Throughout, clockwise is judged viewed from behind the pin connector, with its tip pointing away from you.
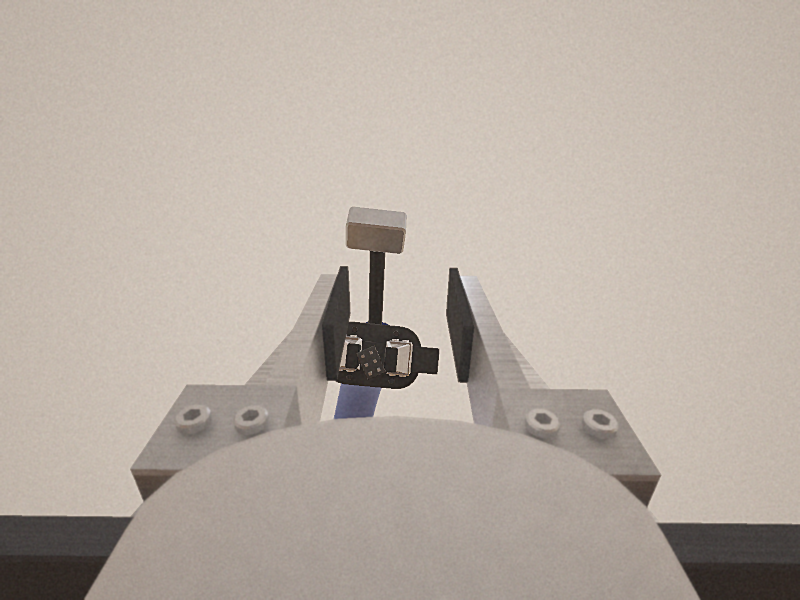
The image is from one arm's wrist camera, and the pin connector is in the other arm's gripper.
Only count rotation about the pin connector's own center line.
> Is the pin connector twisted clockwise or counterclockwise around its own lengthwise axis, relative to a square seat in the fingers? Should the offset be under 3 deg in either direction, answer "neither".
Clockwise

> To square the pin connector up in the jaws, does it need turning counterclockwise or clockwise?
Counterclockwise
